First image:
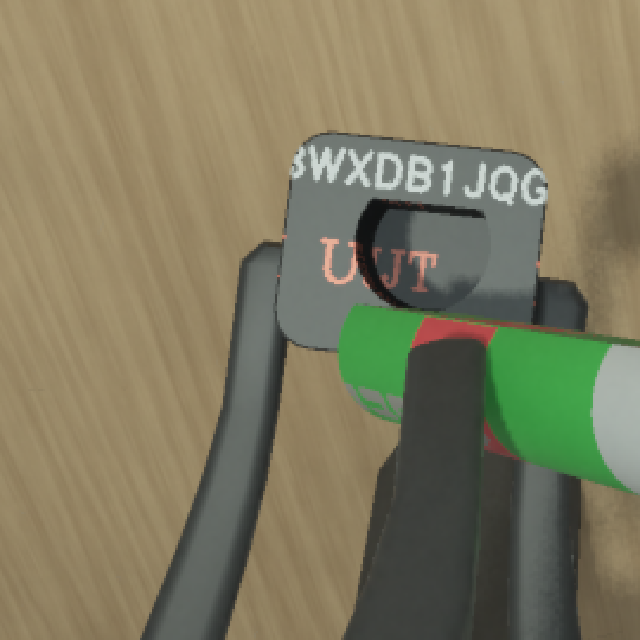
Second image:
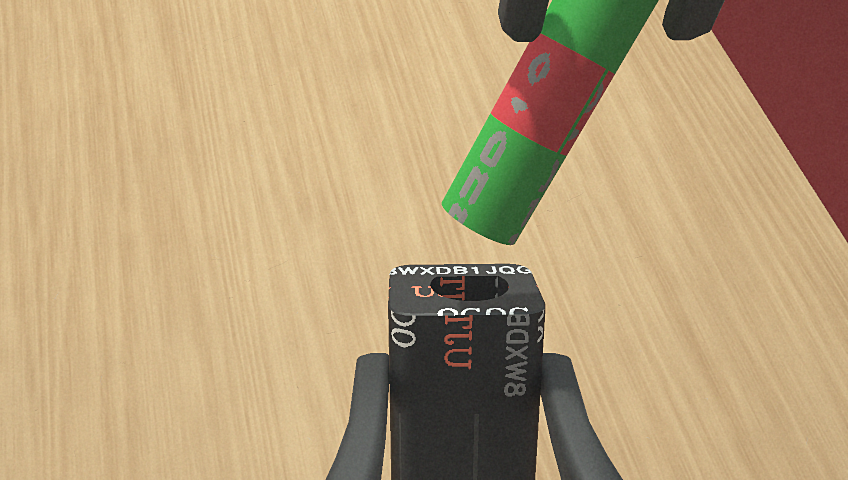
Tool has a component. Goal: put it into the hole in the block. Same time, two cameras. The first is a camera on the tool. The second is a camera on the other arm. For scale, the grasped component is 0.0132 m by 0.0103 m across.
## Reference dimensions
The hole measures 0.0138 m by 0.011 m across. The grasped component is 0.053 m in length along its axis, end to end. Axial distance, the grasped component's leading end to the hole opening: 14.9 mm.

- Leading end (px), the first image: (404, 349)
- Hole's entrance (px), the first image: (422, 244)
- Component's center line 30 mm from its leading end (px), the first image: (561, 381)
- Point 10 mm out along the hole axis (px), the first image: (417, 241)
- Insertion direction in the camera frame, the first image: [-0.01, 0.12, 0.99]
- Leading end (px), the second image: (478, 222)
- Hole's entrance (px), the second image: (469, 284)
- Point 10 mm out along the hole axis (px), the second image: (470, 231)
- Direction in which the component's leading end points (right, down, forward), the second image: [-0.46, 0.84, 0.29]
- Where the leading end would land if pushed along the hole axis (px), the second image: (476, 309)
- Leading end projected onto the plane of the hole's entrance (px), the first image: (413, 344)
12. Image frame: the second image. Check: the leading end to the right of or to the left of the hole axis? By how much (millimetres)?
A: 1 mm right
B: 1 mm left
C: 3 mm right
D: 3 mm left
A
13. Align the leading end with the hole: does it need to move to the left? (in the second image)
Yes
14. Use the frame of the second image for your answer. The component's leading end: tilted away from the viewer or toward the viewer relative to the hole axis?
Toward
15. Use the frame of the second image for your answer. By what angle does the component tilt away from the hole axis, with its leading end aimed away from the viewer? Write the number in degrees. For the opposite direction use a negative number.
-3
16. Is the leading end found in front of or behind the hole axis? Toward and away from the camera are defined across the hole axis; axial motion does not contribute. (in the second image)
In front
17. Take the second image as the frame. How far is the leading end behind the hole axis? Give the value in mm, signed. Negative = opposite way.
-10
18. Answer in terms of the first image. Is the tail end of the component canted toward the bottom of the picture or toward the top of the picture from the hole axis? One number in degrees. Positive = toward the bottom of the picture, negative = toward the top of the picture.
3
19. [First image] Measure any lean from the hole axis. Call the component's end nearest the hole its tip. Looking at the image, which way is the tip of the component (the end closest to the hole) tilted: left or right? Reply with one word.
left
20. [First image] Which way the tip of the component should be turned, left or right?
It should be turned to the right.
